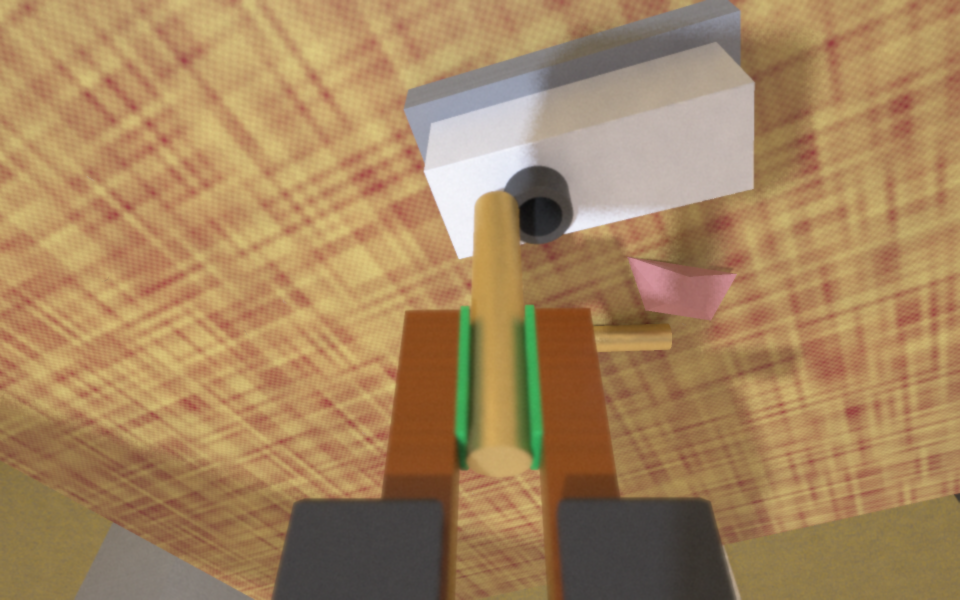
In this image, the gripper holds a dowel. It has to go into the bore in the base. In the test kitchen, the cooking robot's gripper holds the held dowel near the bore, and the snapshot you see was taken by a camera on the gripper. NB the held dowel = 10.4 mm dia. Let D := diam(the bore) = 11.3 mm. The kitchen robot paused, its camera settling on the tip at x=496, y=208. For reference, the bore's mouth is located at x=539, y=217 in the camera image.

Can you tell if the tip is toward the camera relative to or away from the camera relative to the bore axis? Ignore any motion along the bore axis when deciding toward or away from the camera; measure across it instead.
Toward

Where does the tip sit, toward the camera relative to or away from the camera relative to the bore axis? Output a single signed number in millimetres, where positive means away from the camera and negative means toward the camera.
-4.0

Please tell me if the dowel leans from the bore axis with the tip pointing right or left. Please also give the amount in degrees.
Right, 1.3°

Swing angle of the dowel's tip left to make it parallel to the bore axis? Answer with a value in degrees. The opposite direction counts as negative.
1.3

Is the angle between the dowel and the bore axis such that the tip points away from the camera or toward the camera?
Toward

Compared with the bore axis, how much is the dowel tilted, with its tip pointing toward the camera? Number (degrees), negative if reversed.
6.4

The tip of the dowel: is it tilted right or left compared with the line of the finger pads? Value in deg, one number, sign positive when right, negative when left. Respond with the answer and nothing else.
0.0
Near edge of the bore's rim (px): x=537, y=196
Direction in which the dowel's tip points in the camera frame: [0.01, -0.74, 0.68]
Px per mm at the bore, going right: 4.2

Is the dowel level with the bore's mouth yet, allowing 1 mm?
Yes
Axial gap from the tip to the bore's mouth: 0.7 mm
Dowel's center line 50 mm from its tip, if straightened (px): x=501, y=365
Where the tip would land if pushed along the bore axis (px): x=495, y=207
